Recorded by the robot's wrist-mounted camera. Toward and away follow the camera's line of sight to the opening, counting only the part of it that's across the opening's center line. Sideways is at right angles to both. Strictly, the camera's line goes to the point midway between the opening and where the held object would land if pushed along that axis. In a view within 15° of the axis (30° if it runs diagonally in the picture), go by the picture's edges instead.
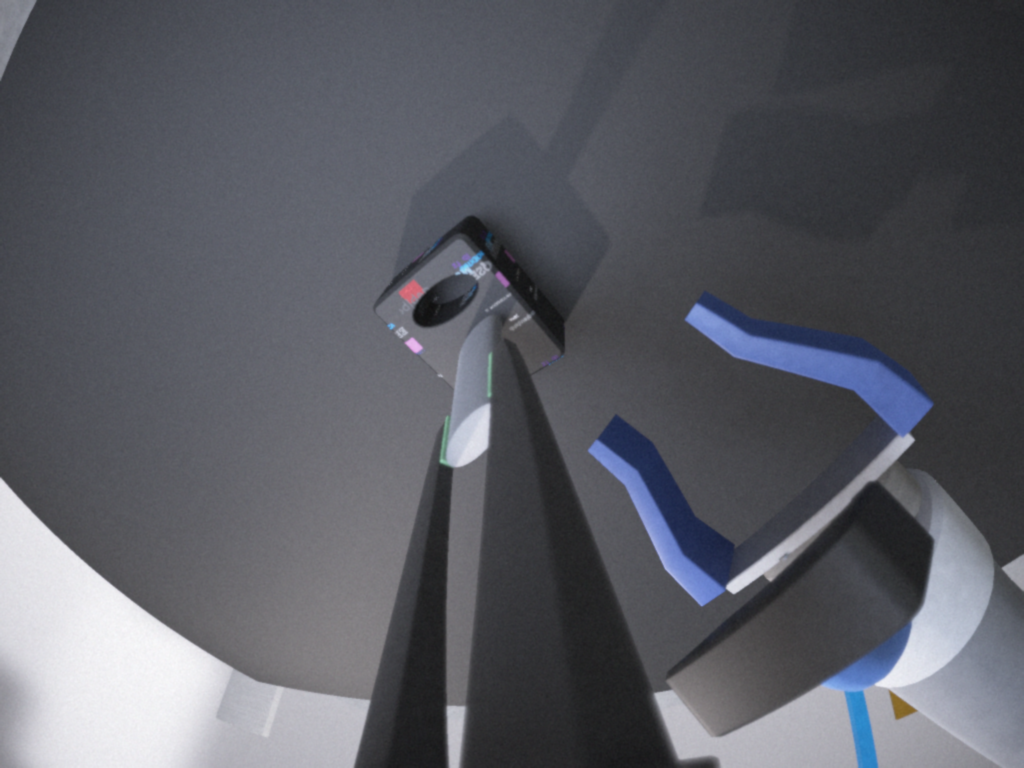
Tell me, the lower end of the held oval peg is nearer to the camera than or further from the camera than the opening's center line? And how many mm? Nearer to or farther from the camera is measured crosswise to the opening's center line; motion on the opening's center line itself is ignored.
further, 10.3 mm
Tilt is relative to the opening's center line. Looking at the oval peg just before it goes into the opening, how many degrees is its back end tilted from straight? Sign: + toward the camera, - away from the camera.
+5°
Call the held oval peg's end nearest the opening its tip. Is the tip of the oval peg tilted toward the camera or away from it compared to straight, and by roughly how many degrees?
Away from the camera, 5°
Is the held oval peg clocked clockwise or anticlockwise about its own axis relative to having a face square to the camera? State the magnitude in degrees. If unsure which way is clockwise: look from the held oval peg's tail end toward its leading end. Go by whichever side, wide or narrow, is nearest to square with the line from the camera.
clockwise, 27°
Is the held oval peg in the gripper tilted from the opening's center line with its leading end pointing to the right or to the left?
left
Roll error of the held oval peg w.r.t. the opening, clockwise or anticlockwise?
anticlockwise
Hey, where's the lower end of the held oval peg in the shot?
(479, 343)
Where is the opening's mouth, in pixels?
(444, 301)
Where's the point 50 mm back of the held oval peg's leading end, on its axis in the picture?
(474, 425)
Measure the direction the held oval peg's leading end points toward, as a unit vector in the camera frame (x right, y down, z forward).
[-0.02, -0.56, 0.83]
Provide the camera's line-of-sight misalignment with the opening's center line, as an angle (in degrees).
30°
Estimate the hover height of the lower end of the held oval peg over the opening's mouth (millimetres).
2.7 mm
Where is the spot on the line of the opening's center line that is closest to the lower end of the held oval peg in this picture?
(442, 305)
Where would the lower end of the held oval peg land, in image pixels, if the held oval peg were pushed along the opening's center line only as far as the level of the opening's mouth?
(480, 339)
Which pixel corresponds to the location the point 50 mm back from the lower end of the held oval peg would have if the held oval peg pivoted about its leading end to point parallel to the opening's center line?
(455, 431)
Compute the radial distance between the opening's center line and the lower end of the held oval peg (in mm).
20.9 mm
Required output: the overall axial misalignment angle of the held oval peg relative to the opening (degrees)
7°
